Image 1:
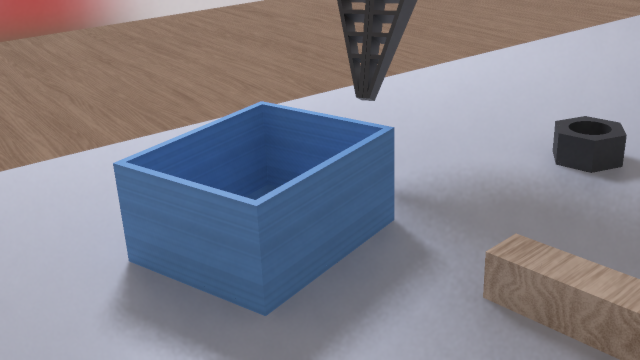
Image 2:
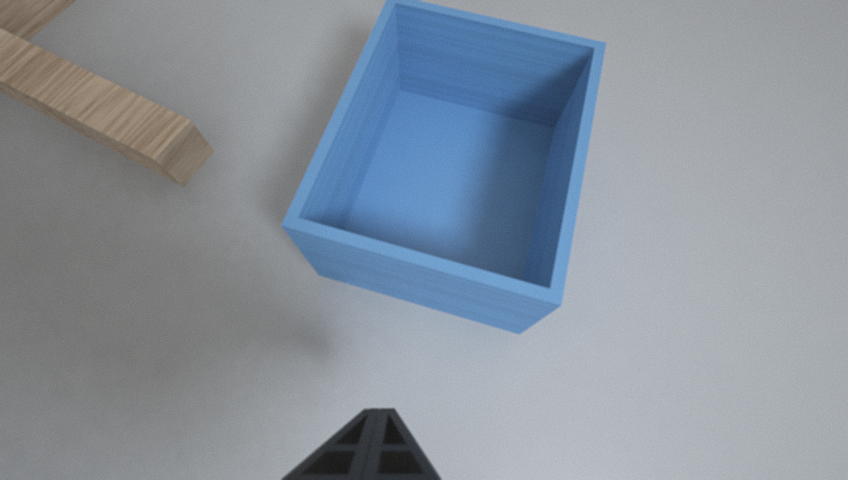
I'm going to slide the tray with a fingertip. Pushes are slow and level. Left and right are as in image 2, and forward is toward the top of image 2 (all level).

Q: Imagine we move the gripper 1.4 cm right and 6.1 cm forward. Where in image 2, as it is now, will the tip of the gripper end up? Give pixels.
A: (428, 222)

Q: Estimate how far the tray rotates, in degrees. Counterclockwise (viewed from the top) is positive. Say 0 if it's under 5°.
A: 0

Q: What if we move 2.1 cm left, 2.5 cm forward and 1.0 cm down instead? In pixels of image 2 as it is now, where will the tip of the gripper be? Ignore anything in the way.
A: (319, 341)
